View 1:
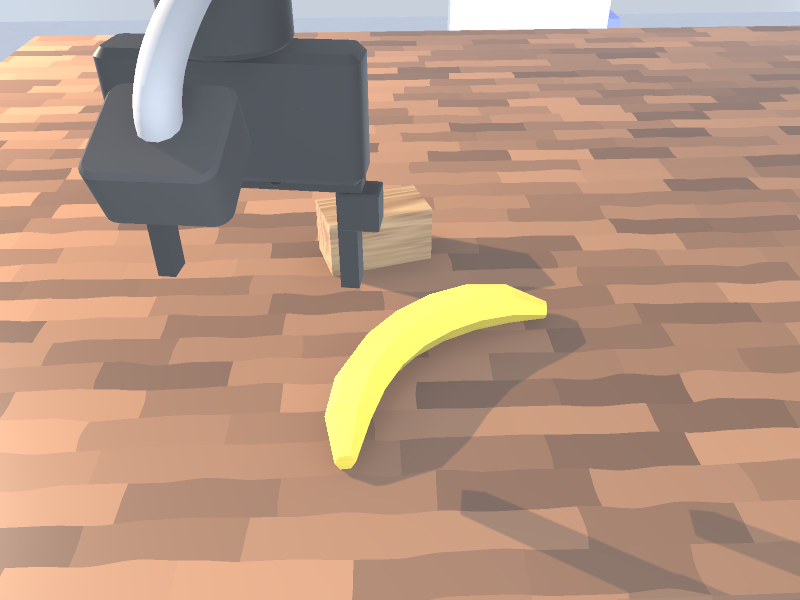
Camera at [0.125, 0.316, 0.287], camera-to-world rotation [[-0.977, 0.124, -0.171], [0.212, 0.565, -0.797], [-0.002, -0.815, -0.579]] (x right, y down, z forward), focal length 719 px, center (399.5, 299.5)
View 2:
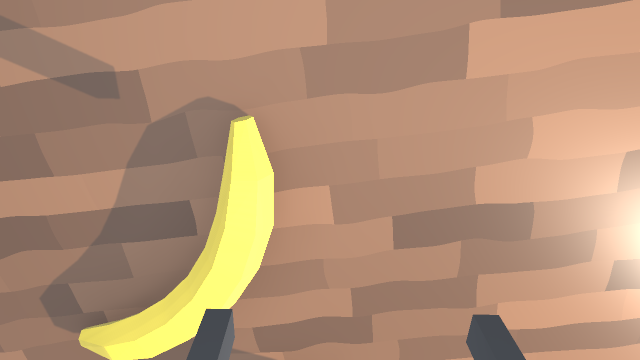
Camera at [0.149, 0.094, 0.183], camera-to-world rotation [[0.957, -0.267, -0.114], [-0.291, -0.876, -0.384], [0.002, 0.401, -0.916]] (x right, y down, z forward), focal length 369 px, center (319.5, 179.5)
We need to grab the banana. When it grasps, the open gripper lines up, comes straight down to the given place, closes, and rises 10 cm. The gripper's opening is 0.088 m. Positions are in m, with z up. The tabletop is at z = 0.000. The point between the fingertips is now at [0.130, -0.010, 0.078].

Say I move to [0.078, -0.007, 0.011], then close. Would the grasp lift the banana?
Yes

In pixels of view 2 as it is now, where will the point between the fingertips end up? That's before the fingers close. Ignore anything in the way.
[250, 249]

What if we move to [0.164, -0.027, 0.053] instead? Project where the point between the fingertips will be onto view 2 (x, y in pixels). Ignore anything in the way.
[431, 292]

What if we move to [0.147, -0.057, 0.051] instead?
[407, 346]

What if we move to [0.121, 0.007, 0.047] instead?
[317, 247]

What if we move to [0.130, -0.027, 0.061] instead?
[359, 323]
